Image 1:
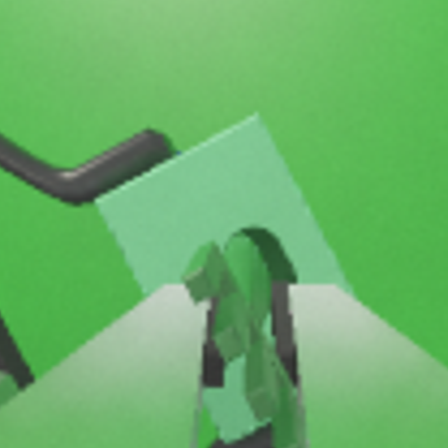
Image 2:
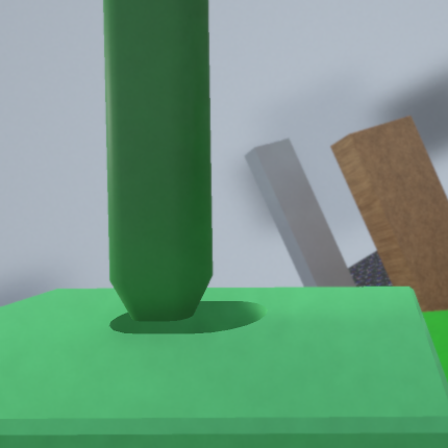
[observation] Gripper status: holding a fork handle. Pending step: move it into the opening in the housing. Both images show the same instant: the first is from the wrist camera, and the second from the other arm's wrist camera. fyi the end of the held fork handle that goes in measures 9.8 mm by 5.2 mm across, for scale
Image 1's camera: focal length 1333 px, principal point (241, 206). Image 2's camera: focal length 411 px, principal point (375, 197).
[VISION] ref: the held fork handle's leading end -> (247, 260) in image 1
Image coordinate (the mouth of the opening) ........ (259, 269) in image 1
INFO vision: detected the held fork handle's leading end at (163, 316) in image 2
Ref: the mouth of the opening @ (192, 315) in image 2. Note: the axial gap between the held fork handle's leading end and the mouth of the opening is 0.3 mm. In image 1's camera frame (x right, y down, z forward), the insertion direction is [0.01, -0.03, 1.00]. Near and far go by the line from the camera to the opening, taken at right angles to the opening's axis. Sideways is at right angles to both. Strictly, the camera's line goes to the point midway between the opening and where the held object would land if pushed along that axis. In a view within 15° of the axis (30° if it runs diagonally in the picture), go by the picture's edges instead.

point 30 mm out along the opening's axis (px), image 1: (261, 285)
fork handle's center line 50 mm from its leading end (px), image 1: (247, 287)
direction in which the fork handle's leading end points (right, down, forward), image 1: [0.01, -0.03, 1.00]
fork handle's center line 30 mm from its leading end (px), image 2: (157, 18)
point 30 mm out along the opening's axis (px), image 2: (186, 25)
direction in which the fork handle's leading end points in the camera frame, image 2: [0.00, 1.00, 0.03]
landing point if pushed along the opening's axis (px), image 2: (163, 319)
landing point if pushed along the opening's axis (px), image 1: (247, 260)
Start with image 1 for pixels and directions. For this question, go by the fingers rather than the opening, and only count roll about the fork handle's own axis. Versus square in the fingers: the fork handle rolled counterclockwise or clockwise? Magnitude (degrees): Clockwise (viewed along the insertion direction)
counterclockwise, 28°
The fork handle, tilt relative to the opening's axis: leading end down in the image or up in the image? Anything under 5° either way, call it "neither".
neither
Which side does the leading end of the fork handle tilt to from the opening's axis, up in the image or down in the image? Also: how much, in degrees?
0°
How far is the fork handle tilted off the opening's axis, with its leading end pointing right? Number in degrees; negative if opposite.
0
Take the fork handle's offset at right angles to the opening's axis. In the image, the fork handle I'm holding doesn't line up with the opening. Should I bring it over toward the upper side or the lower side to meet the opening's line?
lower
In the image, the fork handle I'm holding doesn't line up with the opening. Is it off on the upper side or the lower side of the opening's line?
upper
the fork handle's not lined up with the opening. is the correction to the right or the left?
to the right
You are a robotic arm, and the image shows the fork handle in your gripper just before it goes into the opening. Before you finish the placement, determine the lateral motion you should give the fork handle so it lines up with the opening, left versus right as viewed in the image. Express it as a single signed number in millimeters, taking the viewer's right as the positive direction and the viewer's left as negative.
+2.2 mm
